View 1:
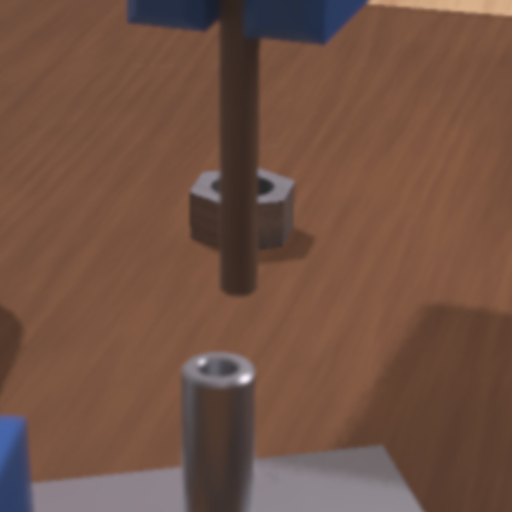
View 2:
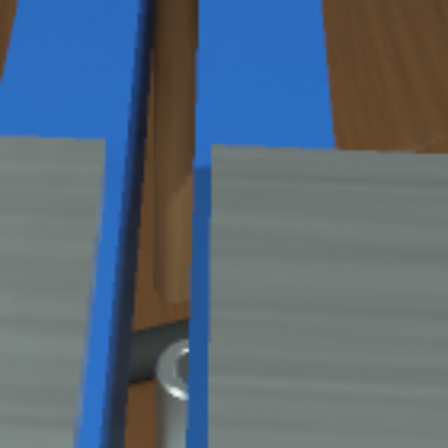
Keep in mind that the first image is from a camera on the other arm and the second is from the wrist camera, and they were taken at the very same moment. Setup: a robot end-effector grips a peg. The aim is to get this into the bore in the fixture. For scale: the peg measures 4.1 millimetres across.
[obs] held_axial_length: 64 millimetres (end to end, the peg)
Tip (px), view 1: [238, 291]
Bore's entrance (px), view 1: [218, 367]
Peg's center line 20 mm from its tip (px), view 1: [239, 114]
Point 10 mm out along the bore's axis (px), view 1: [218, 283]
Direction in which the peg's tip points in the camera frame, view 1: [-0.02, 0.91, 0.42]
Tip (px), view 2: [175, 291]
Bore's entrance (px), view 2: [197, 366]
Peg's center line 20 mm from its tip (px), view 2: [176, 119]
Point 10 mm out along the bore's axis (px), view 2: [198, 286]
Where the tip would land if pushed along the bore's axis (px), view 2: [174, 365]
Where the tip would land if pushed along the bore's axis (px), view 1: [237, 369]
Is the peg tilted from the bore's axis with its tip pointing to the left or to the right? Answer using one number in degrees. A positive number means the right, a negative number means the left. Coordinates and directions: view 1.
0
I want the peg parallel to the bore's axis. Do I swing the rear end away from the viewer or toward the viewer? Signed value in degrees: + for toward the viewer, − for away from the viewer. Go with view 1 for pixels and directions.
0
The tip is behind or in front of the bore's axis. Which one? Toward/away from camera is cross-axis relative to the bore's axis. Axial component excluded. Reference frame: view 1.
In front
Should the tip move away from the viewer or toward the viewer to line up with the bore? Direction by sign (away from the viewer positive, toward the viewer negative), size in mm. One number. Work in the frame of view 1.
0.7
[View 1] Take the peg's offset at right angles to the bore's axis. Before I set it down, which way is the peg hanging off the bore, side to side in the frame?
Right
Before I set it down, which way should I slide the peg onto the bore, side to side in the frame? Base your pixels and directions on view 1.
Left
